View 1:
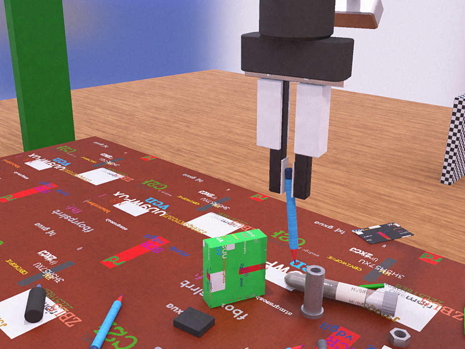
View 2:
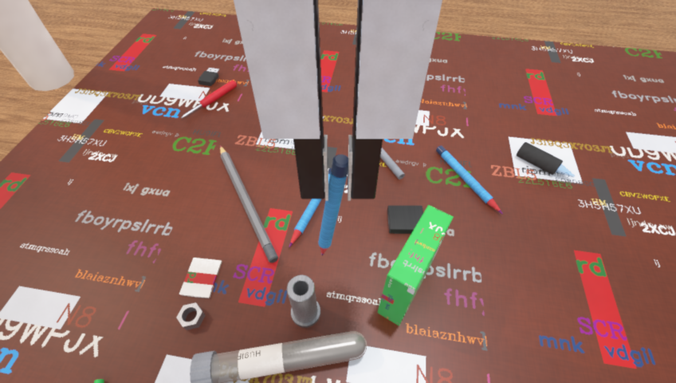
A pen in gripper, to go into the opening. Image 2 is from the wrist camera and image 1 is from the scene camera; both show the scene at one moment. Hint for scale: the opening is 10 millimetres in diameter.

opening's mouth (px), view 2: [300, 287]
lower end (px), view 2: [322, 255]
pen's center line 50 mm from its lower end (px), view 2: [330, 212]
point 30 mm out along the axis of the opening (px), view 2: [296, 267]
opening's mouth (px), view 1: [315, 269]
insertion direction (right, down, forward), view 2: [0.00, 0.61, 0.79]
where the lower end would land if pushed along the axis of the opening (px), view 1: [294, 273]

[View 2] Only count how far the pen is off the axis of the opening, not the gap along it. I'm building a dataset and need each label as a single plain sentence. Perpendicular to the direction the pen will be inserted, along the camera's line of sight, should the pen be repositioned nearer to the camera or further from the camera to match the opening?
It should be repositioned nearer to the camera.

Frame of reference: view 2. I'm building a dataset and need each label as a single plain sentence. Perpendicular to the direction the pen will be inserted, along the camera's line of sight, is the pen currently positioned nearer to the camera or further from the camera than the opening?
It is positioned further from the camera.
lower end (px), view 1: [295, 263]
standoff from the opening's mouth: 11.1 mm

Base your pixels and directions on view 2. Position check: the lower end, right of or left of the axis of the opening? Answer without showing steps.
right
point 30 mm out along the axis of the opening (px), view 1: [318, 242]

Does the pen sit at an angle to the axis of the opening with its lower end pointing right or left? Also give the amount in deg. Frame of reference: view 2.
left, 7°
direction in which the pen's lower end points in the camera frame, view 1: [0.09, 0.95, 0.28]
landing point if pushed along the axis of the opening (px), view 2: [322, 262]
